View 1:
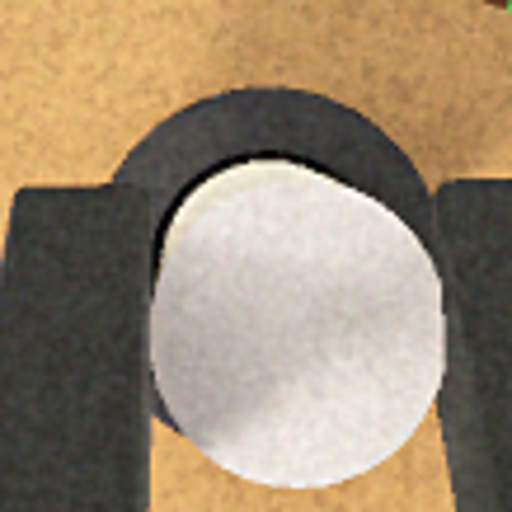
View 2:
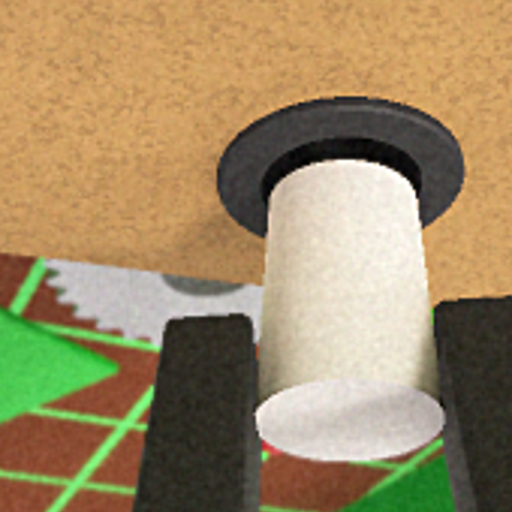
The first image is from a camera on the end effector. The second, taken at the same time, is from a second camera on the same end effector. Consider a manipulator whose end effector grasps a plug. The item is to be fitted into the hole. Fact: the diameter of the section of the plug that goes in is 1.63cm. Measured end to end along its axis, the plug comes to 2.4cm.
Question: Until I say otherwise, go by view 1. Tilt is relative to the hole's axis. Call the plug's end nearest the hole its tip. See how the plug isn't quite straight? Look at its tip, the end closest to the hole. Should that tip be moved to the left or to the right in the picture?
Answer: Right
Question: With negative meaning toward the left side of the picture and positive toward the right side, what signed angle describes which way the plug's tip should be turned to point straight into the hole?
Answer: +2°
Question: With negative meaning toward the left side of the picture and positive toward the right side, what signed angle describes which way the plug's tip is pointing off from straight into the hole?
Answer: -2°
